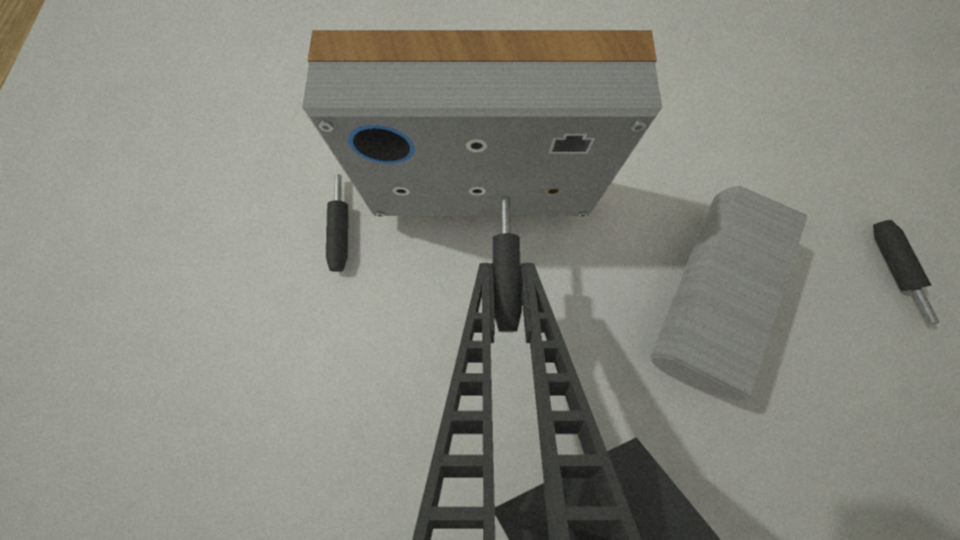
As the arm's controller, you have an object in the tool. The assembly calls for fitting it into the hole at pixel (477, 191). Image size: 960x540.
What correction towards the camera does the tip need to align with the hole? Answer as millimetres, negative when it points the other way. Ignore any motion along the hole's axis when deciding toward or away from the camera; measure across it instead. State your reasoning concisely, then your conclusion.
Tip at [505, 196], hole at [477, 191]
Gap along the axis ≈ 7.0 mm
Pushed straight in, it lands at [504, 181]
Its miss has a component of 9.4 px closer to the camera
Scale that way ≈ 1.16 px/mm
Offset = 9.4 / 1.16 = 8.1 mm
Final answer: -8.1
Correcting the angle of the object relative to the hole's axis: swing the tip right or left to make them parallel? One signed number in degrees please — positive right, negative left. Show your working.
Tip at [505, 196]
50 mm back along its center line: [507, 318]
If it were straight, that would be at [507, 318]
The difference has a component of 0.0 px right
At about 2.69 px/mm, that's 0.0 / 2.69 = 0.0 mm
Its back end leans asin(0.0 / 50) = 0° that way
Final answer: 0
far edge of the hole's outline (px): [477, 193]
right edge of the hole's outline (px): [482, 191]
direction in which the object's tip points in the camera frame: [0.00, -0.96, 0.28]
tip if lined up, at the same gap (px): [477, 206]
